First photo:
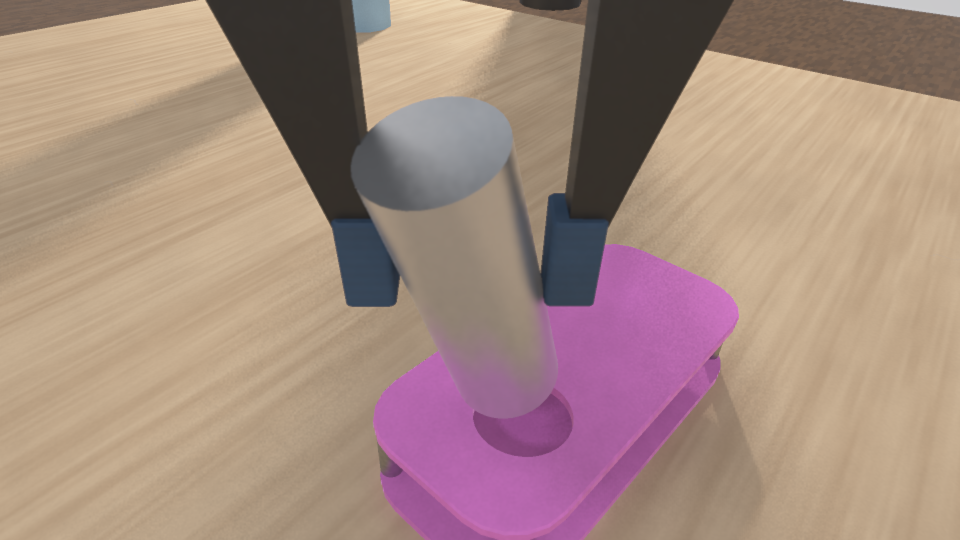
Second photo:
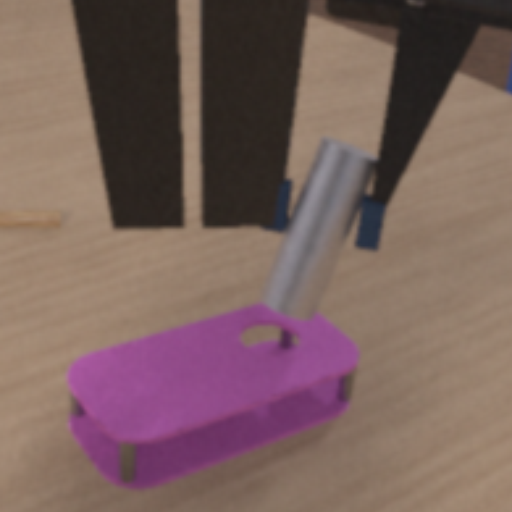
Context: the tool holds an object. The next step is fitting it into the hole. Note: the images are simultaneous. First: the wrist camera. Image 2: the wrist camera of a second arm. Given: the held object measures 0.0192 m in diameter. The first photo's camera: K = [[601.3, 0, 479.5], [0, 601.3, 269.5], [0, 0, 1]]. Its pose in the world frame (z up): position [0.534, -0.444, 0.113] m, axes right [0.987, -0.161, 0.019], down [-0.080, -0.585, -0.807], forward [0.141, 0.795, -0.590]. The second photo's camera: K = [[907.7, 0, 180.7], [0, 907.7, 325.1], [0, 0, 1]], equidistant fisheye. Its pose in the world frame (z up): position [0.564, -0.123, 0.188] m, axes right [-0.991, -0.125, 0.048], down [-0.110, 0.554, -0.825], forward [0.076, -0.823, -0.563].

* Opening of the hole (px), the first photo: (523, 414)
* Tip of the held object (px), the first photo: (506, 369)
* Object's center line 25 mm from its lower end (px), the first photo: (479, 292)
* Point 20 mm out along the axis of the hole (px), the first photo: (529, 340)
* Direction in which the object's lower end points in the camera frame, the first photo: [0.20, 0.60, 0.78]
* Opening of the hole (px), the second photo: (270, 337)
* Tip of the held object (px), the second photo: (286, 306)
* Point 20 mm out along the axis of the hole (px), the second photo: (277, 285)
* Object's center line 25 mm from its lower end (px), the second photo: (315, 234)
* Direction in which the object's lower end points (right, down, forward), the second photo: [-0.33, 0.88, 0.35]
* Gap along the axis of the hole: 12.8 mm
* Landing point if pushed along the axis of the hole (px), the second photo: (282, 339)
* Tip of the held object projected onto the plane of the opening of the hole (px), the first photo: (503, 415)
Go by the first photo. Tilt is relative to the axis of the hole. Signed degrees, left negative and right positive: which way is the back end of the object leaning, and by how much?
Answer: -11°
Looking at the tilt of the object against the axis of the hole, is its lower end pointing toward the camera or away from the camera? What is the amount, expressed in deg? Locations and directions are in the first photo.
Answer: 18 deg away
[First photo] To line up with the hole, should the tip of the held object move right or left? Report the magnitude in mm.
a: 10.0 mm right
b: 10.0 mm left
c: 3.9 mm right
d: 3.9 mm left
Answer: c
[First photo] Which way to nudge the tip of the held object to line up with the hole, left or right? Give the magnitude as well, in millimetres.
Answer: 3.9 mm right
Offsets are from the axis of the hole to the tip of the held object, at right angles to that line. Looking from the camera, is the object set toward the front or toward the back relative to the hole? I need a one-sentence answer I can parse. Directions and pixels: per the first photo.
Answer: It is set toward the front.
